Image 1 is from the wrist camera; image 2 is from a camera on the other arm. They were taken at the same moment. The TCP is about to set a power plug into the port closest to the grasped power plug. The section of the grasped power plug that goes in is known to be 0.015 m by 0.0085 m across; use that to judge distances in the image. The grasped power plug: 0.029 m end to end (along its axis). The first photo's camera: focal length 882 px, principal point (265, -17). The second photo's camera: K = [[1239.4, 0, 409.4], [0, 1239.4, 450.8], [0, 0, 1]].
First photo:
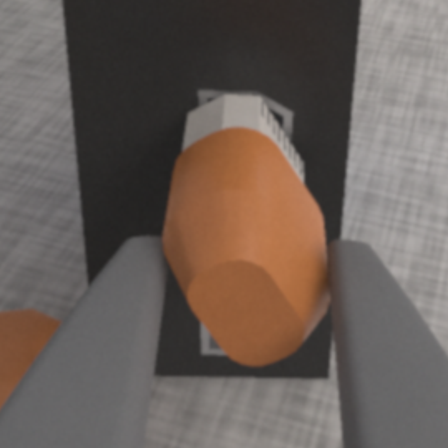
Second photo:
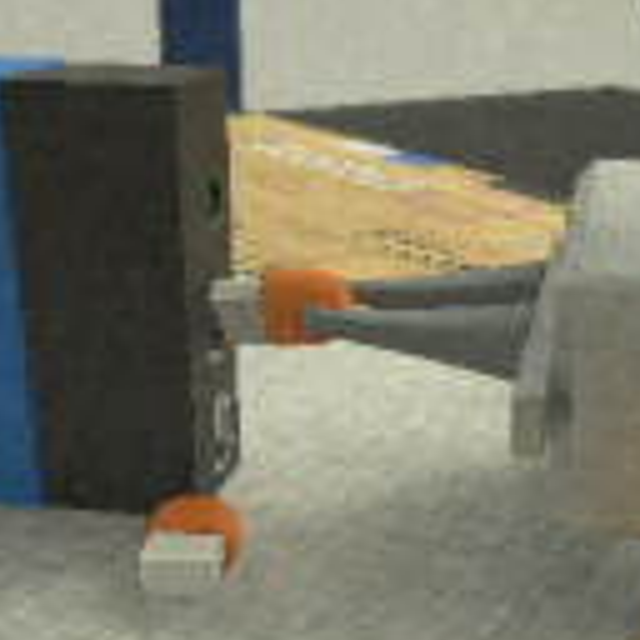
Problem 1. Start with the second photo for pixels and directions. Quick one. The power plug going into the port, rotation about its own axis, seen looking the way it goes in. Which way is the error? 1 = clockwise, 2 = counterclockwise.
2

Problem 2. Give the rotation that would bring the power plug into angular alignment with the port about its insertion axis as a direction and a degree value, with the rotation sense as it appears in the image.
clockwise 31 deg

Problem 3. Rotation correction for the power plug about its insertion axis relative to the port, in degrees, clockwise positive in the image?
+31

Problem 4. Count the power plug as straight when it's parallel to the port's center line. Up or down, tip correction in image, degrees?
Up 5°

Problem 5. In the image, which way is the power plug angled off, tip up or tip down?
Tip down

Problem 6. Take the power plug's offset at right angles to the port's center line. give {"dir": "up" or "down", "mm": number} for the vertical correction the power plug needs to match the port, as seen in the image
{"dir": "down", "mm": 1.9}

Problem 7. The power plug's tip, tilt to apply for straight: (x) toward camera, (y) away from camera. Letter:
x

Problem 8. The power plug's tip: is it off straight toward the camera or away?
Away, by 2°.

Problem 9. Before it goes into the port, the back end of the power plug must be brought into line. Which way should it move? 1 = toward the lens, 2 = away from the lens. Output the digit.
2
